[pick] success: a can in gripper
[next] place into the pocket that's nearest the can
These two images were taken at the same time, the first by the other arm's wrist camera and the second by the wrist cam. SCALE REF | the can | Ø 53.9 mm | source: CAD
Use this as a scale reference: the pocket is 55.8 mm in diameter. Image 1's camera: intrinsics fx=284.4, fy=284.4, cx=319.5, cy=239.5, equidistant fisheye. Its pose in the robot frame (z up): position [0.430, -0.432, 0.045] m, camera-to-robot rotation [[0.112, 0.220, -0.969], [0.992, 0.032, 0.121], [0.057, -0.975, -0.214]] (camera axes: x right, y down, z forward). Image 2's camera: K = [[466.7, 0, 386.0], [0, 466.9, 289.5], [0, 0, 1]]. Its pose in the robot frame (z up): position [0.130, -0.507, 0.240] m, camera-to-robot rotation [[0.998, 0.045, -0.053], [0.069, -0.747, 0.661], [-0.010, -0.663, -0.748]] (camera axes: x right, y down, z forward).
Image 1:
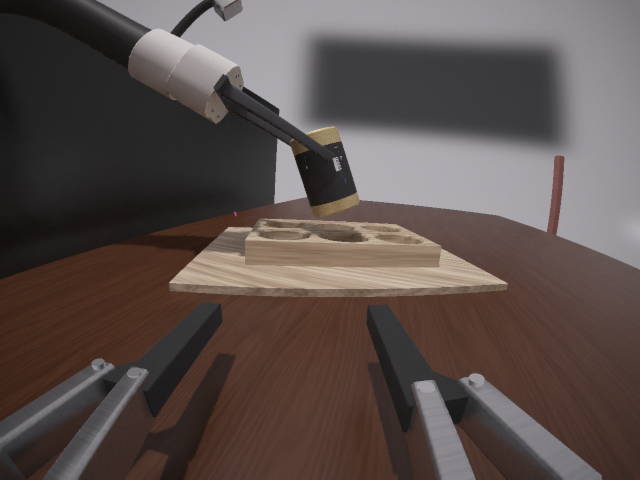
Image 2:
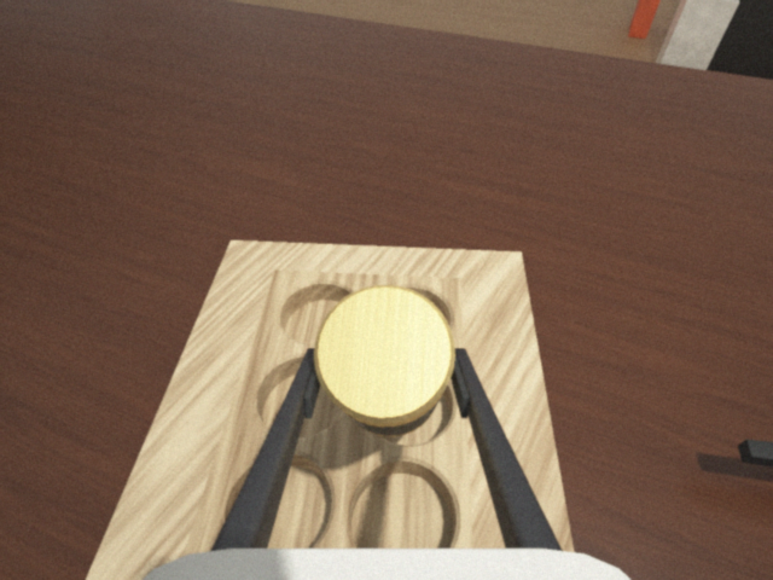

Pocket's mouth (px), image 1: (343, 236)
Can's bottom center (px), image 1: (336, 209)
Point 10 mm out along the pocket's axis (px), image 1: (344, 227)
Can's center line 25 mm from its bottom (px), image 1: (330, 188)
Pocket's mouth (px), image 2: (407, 399)
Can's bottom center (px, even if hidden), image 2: (390, 386)
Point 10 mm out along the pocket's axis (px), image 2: (407, 390)
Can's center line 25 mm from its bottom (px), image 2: (389, 378)
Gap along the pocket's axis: 27.6 mm
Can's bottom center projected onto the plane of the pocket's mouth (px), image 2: (390, 409)
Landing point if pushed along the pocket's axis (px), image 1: (335, 234)
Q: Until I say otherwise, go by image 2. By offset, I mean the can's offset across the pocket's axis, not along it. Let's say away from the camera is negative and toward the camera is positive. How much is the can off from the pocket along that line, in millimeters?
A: +7.3 mm
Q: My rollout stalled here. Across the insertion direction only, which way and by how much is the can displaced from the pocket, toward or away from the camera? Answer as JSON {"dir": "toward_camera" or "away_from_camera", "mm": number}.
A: {"dir": "toward_camera", "mm": 7.3}
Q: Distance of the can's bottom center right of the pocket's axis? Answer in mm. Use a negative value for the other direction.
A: -9.9
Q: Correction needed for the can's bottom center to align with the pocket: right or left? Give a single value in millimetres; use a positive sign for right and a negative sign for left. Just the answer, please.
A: 9.9
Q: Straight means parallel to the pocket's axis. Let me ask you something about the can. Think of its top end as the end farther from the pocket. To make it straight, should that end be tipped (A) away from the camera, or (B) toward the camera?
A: A
